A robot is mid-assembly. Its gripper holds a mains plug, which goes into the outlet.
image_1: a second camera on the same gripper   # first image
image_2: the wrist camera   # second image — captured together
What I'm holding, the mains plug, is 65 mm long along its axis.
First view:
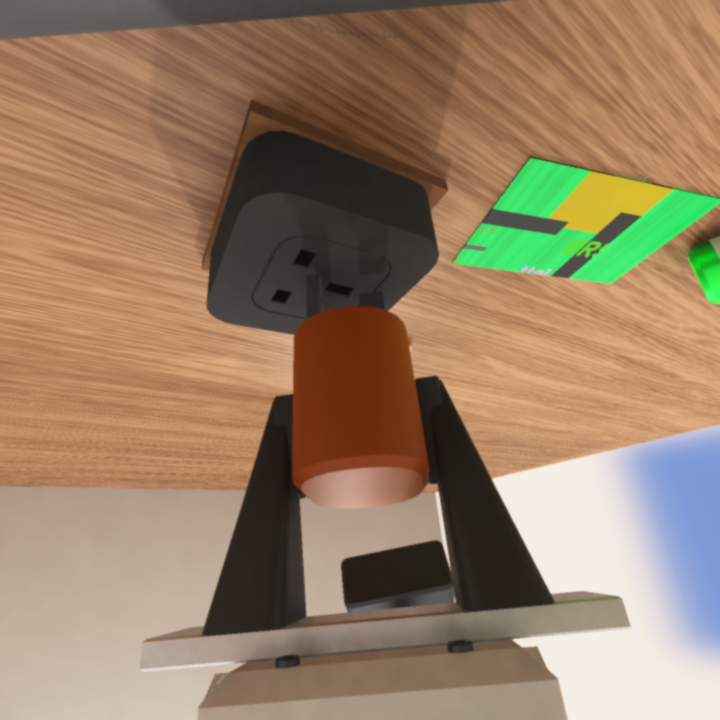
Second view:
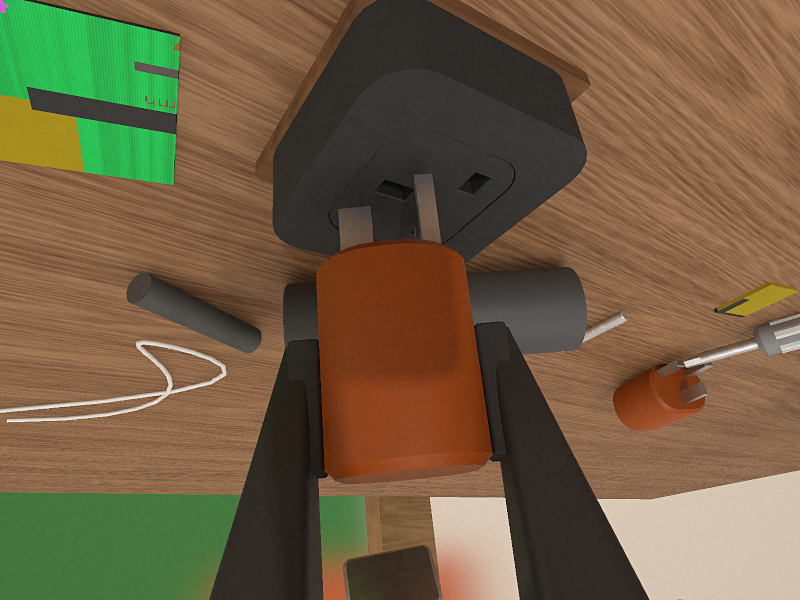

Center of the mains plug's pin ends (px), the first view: [349, 298]
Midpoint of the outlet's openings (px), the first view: [319, 285]
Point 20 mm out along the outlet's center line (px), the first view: [321, 337]
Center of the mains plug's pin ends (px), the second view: [384, 207]
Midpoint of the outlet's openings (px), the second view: [419, 199]
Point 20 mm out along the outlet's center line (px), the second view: [429, 264]
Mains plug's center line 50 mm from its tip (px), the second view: [403, 405]
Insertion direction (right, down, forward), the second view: [-0.10, -0.88, 0.46]
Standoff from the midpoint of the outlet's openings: 0.41 cm
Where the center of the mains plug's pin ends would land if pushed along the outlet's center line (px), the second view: [383, 194]
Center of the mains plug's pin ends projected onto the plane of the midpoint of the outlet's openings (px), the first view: [348, 288]
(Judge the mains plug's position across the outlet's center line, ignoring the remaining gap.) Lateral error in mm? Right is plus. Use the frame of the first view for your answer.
9.8 mm
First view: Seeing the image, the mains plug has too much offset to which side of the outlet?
The right
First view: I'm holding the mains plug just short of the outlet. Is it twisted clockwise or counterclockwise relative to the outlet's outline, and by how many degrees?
Counterclockwise, 34.5 degrees.
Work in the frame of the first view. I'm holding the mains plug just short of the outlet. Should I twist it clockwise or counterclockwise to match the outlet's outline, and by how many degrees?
Clockwise, 34.5 degrees.
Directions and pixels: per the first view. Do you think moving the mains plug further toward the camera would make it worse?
No
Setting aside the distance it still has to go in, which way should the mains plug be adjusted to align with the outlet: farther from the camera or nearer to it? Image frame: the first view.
Nearer
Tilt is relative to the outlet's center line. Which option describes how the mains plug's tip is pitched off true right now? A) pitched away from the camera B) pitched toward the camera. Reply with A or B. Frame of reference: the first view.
A
